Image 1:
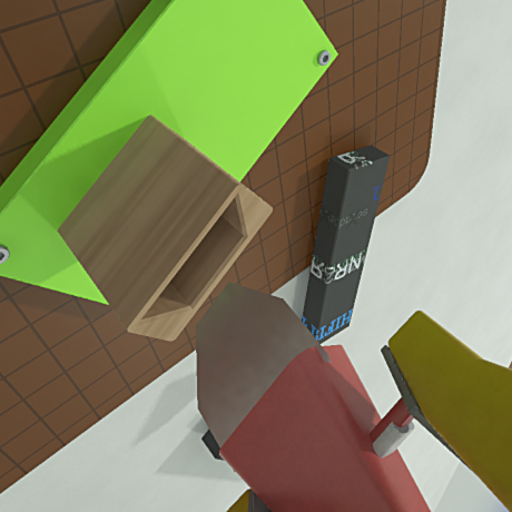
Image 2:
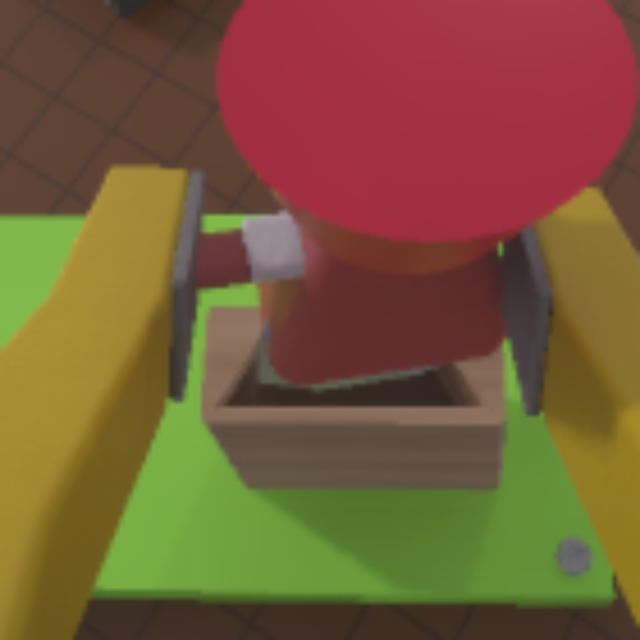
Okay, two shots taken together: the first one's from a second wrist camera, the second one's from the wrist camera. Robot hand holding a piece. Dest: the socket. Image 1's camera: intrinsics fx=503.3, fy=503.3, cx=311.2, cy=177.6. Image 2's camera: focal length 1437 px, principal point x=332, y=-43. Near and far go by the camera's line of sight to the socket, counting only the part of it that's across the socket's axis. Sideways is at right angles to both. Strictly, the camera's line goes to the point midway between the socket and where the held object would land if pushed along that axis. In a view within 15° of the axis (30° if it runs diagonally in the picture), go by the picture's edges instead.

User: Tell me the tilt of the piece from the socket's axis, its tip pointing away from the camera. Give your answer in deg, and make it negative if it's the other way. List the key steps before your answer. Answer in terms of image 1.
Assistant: Tip at x=217, y=304
30 mm back along its center line: x=305, y=429
If it were straight, that would be at x=315, y=411
The difference has a component of 5.8 px away from the camera
At about 2.13 px/mm, that's 5.8 / 2.13 = 2.7 mm
Its back end leans asin(2.7 / 30) = 5° that way, so its tip points towards the camera
Answer: -5
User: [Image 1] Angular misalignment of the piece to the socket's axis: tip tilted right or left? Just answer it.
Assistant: right
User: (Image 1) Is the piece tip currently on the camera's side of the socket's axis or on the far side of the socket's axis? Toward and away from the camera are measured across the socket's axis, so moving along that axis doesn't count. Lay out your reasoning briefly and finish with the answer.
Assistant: Image 1: tip at x=217, y=304, socket at x=204, y=266
Image 2: tip at x=365, y=369, socket at x=352, y=363
Let g be the gap along the axis, d the offset away from image 1's camera, and s the offset to the right in image 1
s ≈ -3.5 mm
In image 1 it looks 7.4 mm out along the axis: 0.77 g + 0.64 d + 0.01 s = 7.4
In image 2 it looks -1.1 mm out along the axis: 0.28 g + 0.83 d + 0.49 s = -1.1
Solving: g = 12.6 mm, d = -3.5 mm
Answer: camera's side
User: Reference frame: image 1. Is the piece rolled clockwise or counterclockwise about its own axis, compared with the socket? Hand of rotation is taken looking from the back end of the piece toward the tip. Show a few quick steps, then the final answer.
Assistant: Across its tip, its midline runs from x=201, y=325 to x=233, y=283
Matched to the socket, that would run from x=198, y=324 to x=236, y=283
So it's rolled about 11° counterclockwise
Answer: counterclockwise
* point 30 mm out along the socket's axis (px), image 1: x=289, y=353
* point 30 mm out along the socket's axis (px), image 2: x=333, y=288
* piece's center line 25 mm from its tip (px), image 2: x=381, y=291
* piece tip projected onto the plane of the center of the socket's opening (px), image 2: x=371, y=396
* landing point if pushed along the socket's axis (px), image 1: x=185, y=270
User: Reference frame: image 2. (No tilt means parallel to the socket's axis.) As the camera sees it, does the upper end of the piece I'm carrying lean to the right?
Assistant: Yes
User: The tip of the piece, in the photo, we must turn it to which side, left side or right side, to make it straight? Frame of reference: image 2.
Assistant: right
